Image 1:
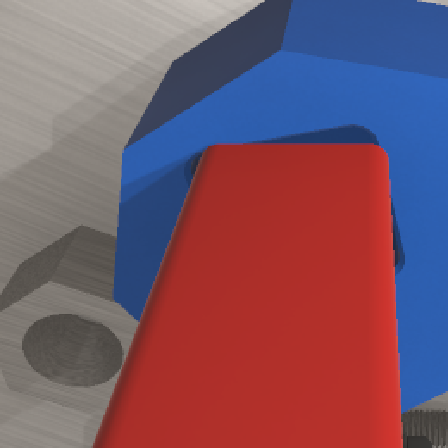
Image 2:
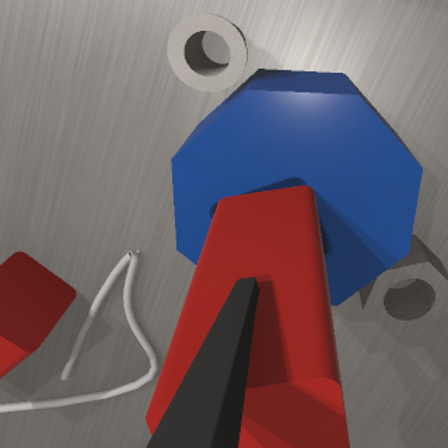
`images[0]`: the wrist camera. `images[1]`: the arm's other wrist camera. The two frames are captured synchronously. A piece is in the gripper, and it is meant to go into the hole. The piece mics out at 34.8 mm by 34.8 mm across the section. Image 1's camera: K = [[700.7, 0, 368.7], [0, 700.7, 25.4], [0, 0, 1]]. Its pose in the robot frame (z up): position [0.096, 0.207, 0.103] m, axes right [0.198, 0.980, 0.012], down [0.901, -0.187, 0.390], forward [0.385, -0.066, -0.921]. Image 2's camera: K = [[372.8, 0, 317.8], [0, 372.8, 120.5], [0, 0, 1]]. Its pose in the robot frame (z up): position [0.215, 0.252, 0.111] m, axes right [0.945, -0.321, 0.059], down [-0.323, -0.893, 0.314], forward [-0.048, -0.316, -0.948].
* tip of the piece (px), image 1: (297, 219)
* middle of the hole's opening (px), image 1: (298, 218)
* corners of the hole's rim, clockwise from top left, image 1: (183, 158), (369, 125), (403, 272), (235, 300)
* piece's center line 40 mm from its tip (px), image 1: (272, 406)
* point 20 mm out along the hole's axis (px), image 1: (288, 294)
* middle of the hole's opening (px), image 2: (272, 231)
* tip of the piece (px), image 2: (272, 232)
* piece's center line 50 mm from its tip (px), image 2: (264, 358)
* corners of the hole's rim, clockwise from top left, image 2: (208, 207), (301, 176), (332, 254), (246, 282)
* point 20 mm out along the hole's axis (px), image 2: (269, 269)
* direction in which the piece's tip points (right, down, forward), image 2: [-0.07, -0.32, 0.94]
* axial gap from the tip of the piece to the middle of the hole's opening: 0.5 mm
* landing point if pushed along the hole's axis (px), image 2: (272, 231)
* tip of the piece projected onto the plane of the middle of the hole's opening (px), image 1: (298, 218)
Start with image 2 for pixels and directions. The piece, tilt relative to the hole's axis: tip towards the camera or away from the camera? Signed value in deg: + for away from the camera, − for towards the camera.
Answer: 0
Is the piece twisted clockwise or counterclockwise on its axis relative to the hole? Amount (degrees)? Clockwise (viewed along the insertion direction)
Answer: clockwise, 11°
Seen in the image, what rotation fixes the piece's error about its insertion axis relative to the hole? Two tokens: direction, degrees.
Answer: anticlockwise 11
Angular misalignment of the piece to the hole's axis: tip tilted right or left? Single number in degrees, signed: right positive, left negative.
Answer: -1
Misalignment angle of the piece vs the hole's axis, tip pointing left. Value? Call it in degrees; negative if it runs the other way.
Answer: 1
